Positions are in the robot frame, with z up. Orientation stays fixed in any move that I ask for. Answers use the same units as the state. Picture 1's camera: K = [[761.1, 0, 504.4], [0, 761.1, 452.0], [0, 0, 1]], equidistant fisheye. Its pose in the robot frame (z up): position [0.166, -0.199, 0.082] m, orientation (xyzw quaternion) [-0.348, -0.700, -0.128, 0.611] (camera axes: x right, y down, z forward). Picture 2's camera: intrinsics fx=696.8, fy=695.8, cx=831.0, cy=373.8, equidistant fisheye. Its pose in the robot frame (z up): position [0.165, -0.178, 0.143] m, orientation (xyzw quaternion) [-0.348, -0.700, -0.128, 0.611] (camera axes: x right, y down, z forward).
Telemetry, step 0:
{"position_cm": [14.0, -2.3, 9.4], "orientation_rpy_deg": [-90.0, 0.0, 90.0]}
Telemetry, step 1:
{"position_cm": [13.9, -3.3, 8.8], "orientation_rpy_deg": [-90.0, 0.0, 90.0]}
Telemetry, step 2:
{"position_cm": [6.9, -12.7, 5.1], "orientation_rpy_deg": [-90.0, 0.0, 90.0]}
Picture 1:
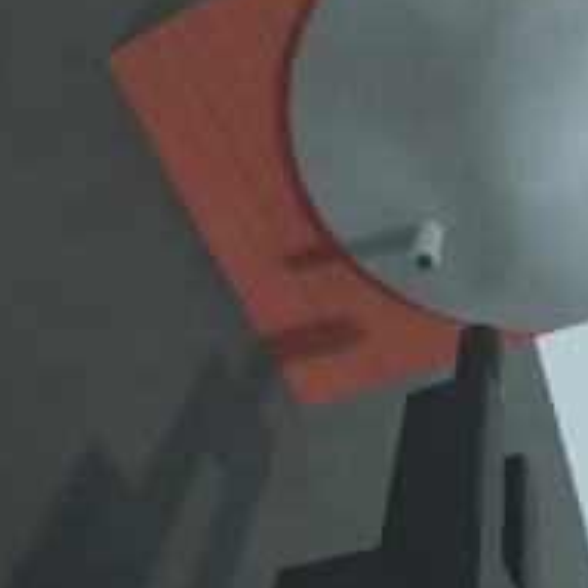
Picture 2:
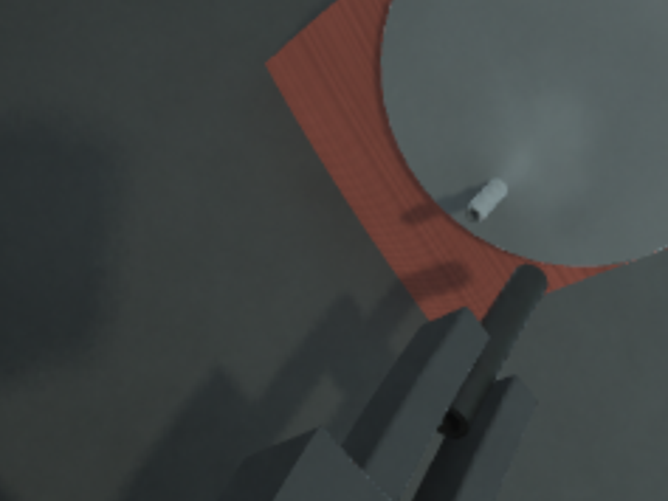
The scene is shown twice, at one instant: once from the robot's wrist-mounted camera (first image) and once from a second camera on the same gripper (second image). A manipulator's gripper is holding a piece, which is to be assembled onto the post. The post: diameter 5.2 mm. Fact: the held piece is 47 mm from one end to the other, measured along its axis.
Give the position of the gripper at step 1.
[13.9, -3.3, 8.8]
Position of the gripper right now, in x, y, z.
[6.9, -12.7, 5.1]
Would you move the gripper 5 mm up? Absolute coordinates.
[6.9, -12.7, 5.6]
